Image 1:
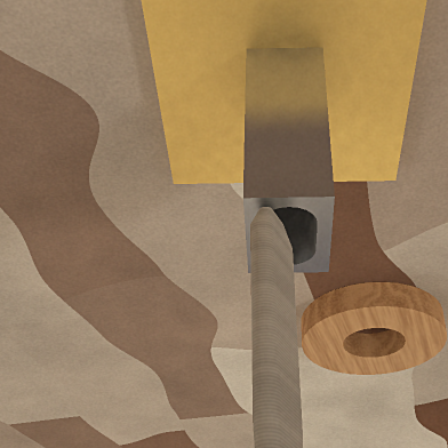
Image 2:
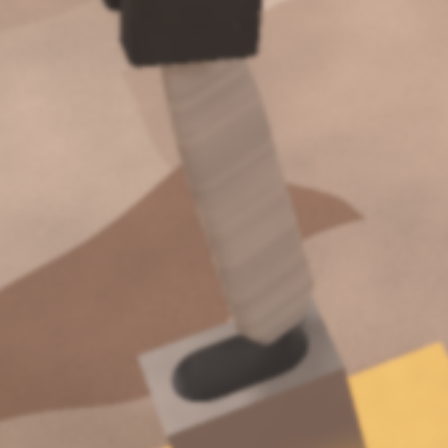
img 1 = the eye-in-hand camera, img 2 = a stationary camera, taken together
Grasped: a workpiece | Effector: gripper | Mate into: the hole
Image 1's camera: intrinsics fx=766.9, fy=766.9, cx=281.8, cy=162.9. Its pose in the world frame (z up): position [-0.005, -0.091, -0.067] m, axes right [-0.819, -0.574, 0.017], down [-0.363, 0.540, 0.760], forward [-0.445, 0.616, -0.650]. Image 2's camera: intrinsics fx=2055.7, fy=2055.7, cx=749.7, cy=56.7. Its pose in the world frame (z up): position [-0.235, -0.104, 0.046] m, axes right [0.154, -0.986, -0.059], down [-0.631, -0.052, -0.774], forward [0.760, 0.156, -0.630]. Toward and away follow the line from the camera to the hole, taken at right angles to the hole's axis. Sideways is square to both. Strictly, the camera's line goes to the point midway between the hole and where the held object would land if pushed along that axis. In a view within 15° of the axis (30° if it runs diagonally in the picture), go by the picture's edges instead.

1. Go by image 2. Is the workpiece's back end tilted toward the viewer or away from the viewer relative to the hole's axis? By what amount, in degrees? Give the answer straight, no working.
Toward, 1 degree

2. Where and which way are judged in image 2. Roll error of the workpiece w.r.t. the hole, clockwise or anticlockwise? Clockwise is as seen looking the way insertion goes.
Anticlockwise

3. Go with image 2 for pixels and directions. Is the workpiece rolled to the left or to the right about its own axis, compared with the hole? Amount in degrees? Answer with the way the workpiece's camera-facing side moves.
Right, 22 degrees

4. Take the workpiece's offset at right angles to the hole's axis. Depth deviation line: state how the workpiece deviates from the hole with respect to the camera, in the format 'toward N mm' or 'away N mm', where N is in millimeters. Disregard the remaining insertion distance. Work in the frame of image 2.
away 3.4 mm

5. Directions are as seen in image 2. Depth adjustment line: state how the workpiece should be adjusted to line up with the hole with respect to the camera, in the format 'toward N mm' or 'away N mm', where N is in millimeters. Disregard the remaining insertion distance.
toward 3.4 mm
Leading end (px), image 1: (271, 218)
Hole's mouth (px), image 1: (288, 237)
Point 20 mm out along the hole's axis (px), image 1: (291, 341)
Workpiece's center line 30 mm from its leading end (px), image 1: (277, 387)
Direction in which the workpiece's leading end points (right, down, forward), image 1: [-0.04, -0.76, 0.64]
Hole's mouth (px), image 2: (240, 361)
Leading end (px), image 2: (281, 326)
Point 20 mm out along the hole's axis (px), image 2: (204, 248)
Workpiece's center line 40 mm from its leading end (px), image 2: (210, 93)
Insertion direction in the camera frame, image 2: [0.06, 0.77, 0.63]
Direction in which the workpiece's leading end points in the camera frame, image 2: [0.06, 0.76, 0.65]
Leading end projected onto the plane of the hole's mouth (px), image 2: (281, 328)
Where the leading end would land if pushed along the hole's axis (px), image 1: (271, 216)
